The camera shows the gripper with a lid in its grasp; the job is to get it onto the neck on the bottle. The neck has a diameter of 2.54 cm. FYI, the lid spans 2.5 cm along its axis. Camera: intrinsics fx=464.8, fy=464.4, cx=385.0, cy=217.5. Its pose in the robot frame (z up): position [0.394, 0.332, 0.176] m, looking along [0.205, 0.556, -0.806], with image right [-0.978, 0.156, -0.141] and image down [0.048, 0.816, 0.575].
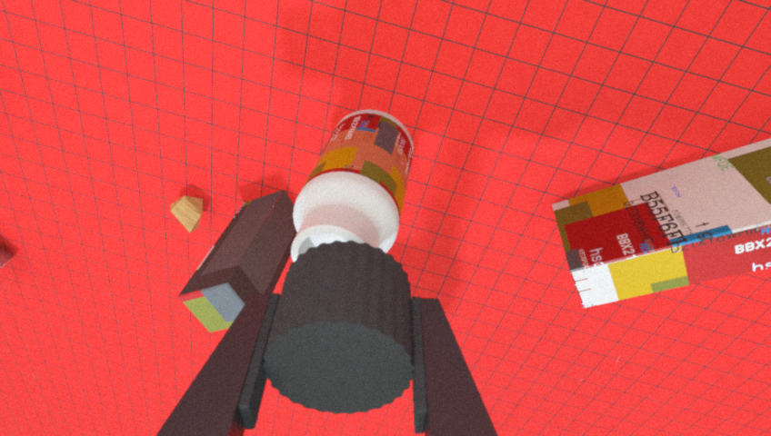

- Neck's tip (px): (331, 260)
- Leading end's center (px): (347, 288)
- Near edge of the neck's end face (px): (340, 230)
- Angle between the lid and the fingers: 0 degrees
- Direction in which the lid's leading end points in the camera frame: [0.01, -0.59, 0.81]
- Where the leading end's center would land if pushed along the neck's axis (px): (361, 242)
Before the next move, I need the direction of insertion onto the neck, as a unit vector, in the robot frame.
[0.00, 0.00, -1.00]
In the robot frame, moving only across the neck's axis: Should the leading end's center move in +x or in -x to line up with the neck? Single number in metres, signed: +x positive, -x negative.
0.0105
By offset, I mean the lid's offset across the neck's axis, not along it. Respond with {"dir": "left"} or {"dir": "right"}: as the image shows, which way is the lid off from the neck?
{"dir": "right"}
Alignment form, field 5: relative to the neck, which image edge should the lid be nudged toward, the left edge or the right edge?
Left edge
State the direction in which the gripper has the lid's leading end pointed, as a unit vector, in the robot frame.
[0.13, -0.03, -0.99]
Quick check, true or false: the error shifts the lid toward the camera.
True
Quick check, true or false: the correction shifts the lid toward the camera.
False
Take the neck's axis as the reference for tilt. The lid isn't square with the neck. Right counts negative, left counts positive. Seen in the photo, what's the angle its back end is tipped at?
-7°
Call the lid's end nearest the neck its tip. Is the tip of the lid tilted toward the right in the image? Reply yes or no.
no
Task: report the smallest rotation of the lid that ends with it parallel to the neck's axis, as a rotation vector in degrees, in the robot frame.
[2, 7, 0]
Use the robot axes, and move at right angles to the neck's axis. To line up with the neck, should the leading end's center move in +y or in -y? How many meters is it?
0.0062 m +y
